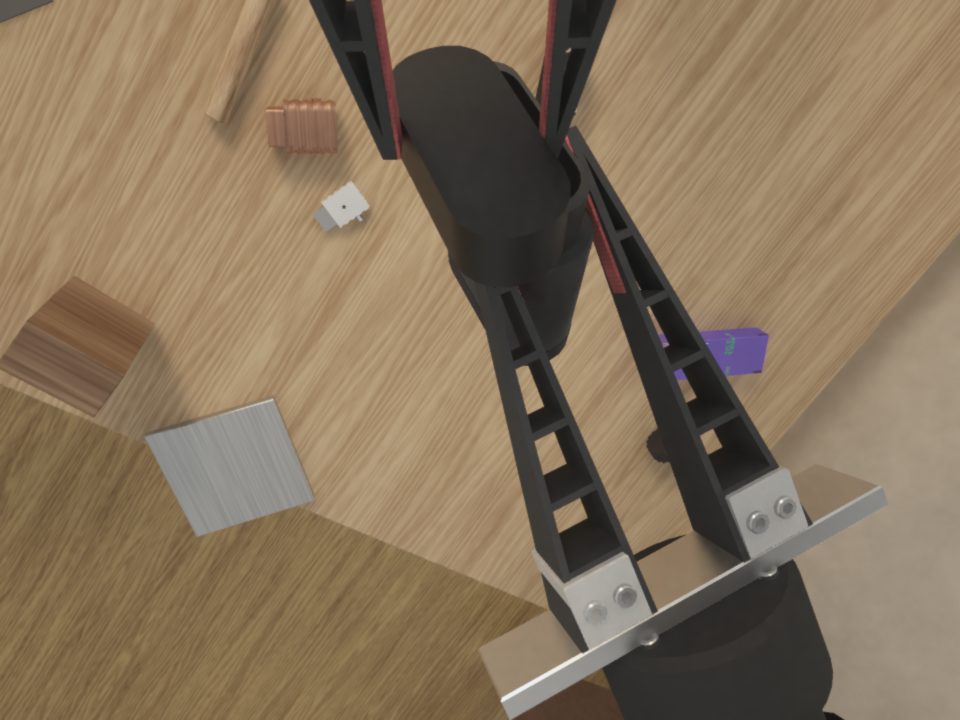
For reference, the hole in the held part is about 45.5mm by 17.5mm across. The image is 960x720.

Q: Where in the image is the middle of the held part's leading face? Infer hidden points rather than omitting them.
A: x=476, y=189
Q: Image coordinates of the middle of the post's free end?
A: x=517, y=134
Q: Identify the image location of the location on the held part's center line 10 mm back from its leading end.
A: x=475, y=153
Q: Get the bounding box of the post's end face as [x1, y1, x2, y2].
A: [450, 61, 589, 216]
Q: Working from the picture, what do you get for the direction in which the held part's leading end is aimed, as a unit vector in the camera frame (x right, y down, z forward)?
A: [0.02, 0.47, 0.88]
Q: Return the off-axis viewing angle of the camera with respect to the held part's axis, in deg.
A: 41.6
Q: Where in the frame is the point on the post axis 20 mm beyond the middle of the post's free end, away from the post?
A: x=521, y=62
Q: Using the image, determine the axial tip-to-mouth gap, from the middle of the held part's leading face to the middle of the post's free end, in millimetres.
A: 2.4
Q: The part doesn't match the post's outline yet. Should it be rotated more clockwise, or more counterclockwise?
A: It should be rotated more counterclockwise.
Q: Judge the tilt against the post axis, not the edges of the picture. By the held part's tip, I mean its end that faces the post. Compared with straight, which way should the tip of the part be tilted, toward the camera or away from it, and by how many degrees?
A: Away from the camera, 5.1°
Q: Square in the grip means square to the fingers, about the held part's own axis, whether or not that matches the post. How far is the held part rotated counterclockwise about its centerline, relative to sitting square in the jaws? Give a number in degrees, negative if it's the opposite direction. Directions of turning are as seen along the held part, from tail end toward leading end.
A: +23.4
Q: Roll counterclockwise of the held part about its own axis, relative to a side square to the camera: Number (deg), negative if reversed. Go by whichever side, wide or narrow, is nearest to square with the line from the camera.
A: +21.8
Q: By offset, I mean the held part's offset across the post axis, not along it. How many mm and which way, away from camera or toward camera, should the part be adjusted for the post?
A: 16.2 mm away from the camera.
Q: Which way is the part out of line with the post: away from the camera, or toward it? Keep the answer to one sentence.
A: It is out of line toward the camera.
